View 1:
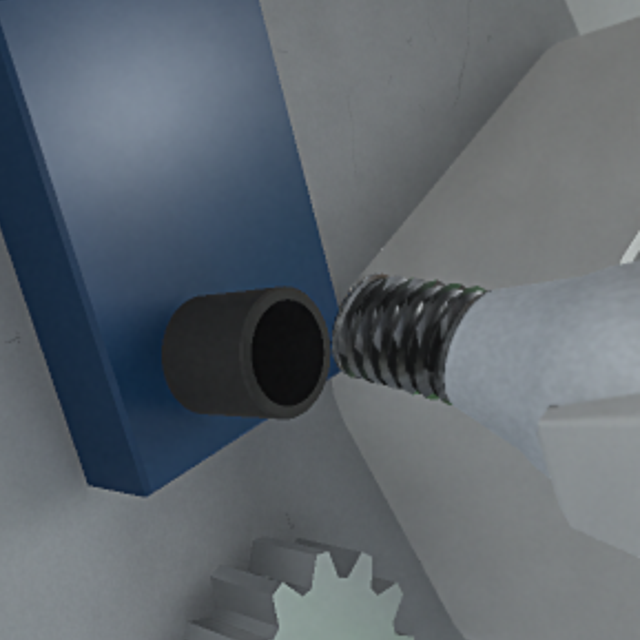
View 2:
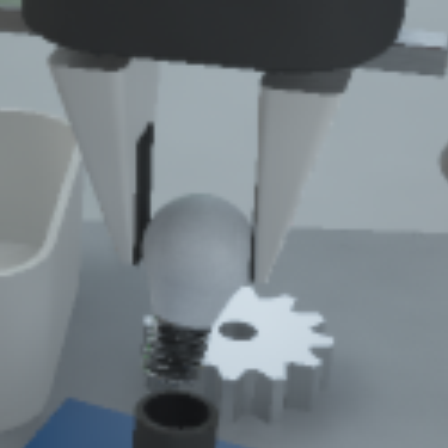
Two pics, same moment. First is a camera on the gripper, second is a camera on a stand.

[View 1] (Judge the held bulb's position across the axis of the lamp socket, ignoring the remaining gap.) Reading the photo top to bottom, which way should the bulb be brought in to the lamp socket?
Toward the bottom
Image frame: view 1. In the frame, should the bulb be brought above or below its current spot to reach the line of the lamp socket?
Below
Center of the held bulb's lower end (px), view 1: (364, 325)
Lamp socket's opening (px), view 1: (288, 352)
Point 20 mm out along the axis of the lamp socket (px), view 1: (436, 349)
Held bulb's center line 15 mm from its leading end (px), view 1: (491, 352)
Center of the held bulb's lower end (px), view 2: (169, 374)
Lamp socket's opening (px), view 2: (176, 410)
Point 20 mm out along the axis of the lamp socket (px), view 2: (182, 335)
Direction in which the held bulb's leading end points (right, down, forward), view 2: [-0.17, 0.93, 0.32]
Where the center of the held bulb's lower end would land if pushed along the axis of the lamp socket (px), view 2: (166, 415)
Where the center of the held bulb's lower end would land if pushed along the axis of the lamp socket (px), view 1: (288, 329)
